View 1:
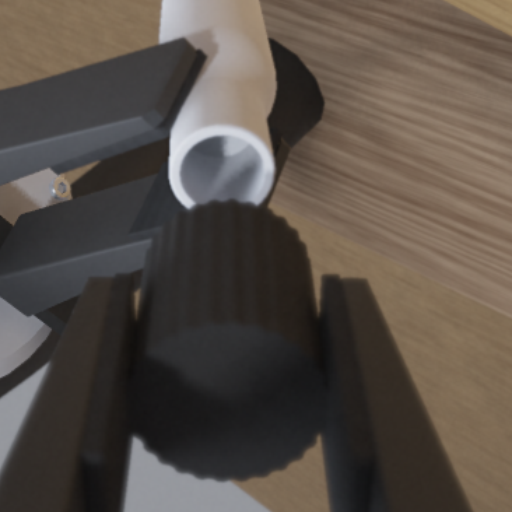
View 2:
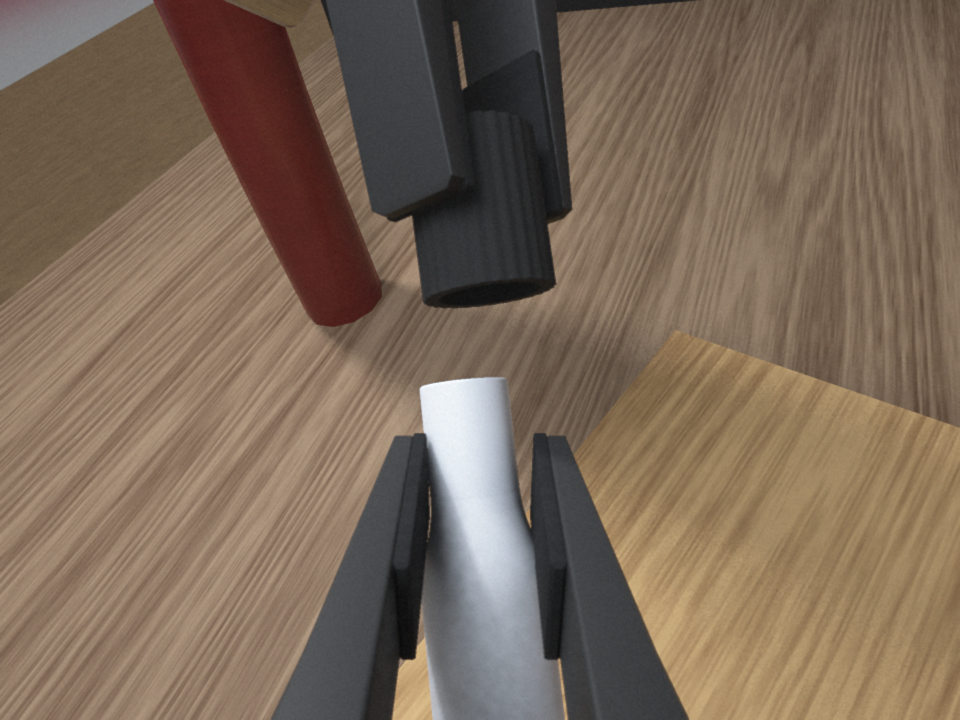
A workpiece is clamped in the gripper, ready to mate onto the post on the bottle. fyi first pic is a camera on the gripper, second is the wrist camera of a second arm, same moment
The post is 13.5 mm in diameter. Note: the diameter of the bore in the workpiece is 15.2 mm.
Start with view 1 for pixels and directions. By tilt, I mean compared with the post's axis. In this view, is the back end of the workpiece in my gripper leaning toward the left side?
Yes
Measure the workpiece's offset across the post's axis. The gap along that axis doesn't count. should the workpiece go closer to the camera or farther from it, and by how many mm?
closer to the camera, 7 mm
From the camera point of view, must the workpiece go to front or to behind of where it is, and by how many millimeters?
To front, 7 mm
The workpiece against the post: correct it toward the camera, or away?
toward the camera
